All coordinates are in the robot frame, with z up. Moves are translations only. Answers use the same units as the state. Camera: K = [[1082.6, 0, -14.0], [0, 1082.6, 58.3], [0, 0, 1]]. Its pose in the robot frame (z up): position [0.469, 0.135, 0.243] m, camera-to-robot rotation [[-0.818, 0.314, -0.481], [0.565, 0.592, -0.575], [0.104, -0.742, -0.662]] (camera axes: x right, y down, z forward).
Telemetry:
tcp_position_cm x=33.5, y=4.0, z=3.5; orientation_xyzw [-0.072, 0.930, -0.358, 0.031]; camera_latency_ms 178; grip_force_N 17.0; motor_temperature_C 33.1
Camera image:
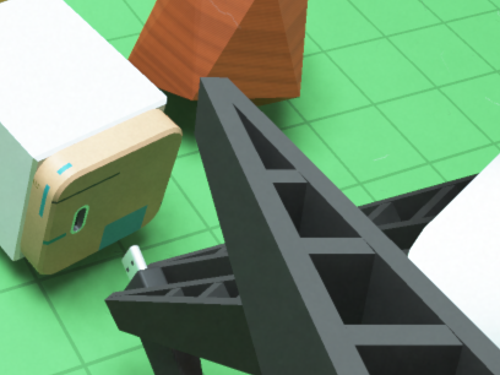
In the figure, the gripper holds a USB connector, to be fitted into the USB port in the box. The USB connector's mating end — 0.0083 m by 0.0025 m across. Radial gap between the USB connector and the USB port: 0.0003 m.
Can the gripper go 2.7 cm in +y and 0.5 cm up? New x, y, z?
x=33.5, y=6.7, z=4.0
